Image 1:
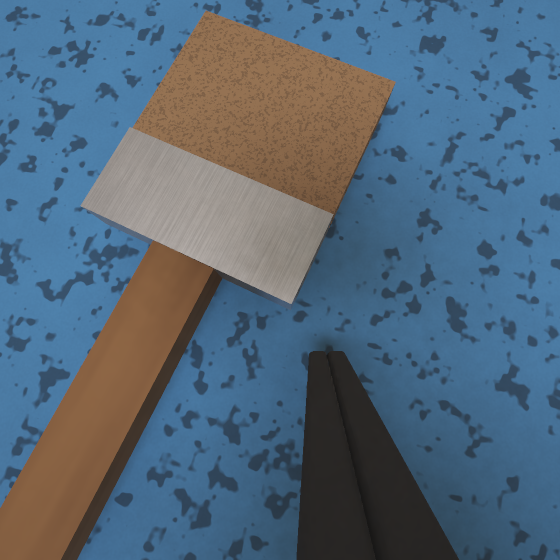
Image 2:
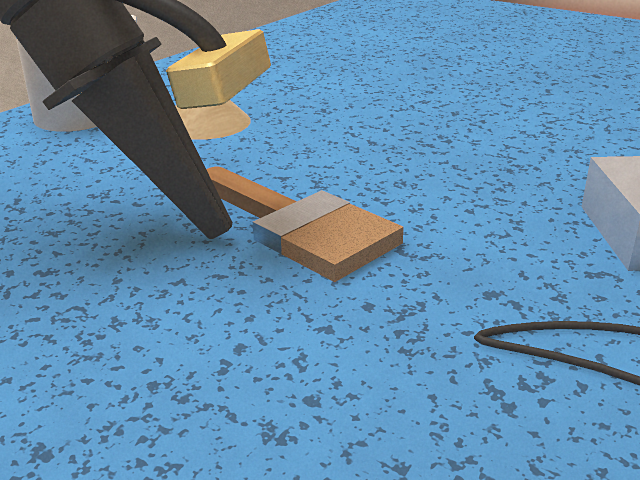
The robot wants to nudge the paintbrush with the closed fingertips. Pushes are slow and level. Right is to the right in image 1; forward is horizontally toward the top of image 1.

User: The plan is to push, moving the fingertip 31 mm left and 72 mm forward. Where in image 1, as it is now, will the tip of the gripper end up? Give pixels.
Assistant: (216, 127)

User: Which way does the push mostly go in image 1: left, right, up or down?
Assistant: up

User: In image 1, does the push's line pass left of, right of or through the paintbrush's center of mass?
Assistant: Right of it

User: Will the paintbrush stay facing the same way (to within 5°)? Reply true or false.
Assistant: false
